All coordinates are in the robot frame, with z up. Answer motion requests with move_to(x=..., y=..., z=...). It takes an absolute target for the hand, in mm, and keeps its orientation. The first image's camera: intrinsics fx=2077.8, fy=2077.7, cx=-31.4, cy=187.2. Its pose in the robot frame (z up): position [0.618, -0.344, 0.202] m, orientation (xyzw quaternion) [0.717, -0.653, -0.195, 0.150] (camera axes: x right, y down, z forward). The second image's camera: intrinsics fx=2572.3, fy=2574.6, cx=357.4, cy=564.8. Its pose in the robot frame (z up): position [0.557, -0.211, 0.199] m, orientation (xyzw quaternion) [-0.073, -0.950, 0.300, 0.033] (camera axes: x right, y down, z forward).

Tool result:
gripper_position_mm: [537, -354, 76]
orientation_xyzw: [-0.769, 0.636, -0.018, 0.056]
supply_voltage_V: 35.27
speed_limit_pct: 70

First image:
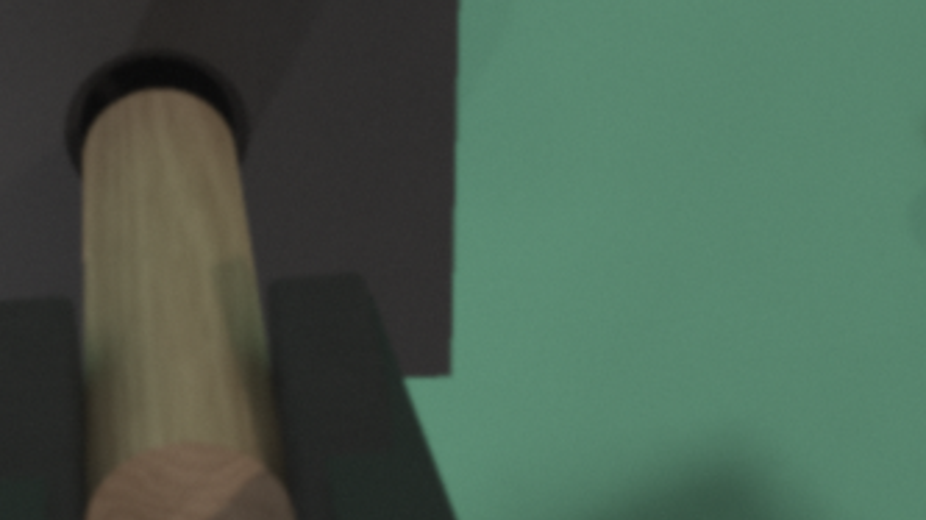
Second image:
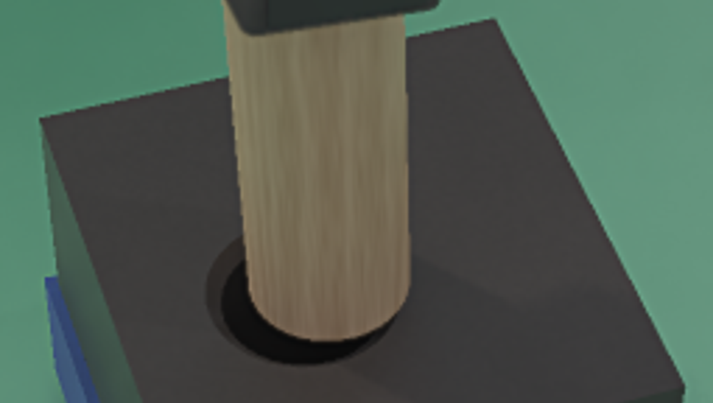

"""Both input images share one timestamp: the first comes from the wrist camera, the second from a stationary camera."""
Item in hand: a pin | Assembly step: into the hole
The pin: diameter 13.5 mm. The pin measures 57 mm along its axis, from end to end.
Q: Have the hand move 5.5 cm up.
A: move_to(x=537, y=-354, z=131)
